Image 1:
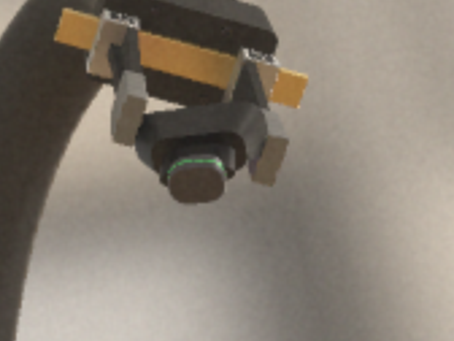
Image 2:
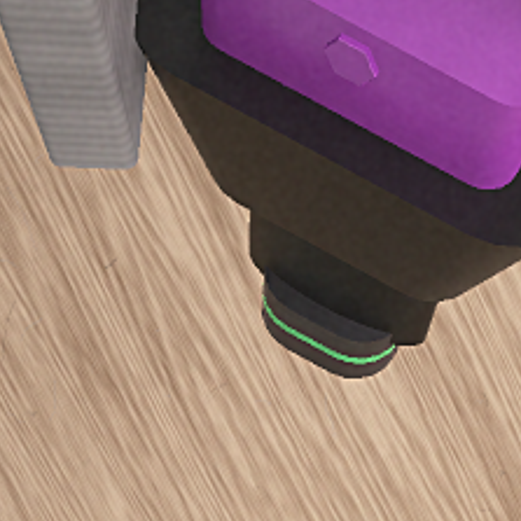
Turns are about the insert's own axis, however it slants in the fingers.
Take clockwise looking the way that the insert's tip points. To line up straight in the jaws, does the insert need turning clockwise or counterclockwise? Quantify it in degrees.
26° counterclockwise
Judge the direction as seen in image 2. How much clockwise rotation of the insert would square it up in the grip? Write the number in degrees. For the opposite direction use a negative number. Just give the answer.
-26
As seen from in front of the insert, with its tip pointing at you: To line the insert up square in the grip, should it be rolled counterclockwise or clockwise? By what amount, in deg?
26° clockwise
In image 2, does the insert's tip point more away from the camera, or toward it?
away
